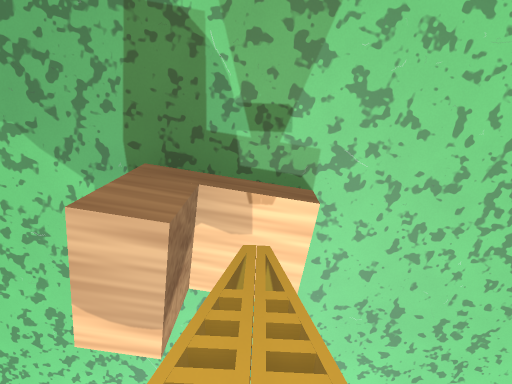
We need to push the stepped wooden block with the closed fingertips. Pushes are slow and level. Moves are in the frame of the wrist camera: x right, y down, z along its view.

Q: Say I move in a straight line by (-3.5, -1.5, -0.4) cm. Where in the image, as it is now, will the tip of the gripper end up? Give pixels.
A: (154, 222)

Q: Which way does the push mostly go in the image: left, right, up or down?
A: left

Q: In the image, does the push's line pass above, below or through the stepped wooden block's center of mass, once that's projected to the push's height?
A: Above it

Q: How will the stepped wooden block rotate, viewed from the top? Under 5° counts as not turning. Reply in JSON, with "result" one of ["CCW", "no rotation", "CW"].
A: {"result": "CCW"}

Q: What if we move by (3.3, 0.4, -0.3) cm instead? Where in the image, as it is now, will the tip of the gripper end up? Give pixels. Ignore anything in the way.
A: (351, 274)

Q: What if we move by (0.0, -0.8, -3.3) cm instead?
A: (255, 261)

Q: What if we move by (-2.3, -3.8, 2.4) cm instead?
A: (205, 162)

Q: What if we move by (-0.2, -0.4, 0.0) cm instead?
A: (248, 250)

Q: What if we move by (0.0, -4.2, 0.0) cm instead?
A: (255, 144)

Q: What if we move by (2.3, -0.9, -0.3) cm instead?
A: (321, 239)

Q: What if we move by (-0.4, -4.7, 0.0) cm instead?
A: (245, 132)
